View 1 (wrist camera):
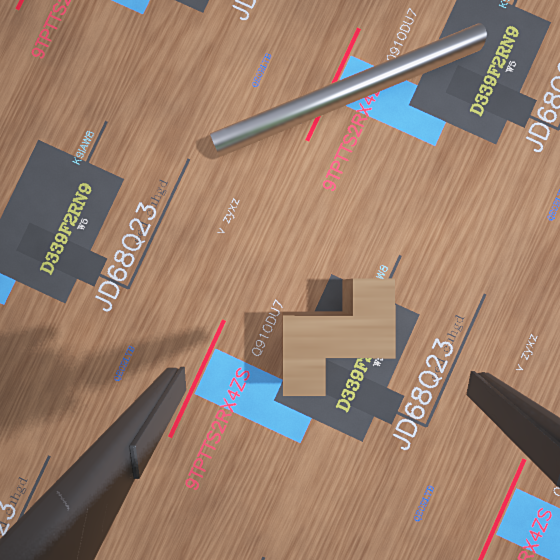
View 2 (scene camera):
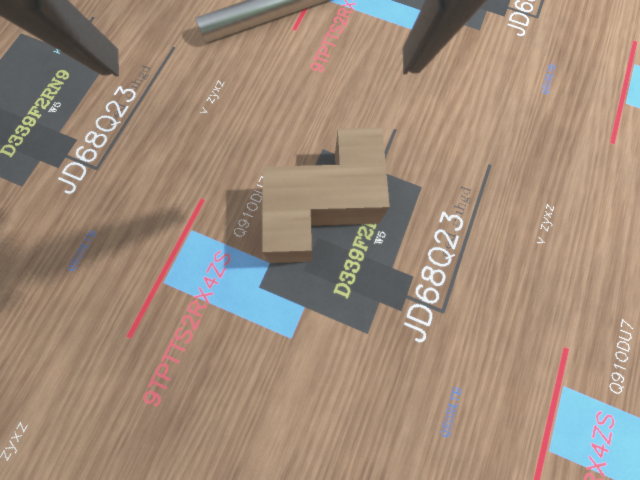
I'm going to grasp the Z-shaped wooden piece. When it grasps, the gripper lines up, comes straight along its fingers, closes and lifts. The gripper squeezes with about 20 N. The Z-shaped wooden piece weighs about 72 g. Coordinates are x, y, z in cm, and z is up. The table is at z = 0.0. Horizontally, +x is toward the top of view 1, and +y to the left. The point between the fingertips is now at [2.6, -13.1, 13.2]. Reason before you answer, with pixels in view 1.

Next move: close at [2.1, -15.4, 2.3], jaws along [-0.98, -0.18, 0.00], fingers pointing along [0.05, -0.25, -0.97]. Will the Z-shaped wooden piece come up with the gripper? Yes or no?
Open fingertips: [321, 272] and [346, 403]
Their height above the table: 2.3 cm
Way in: clear.
The fingers overlap it by 1.2 cm from their tips.
Width at the pads: 3.0 cm
Once gripped, the pads press on it about 10° from head-on.
Weight: about 72 g
Center of mass: [334, 332]
The pads can hold that.
Answer: Yes
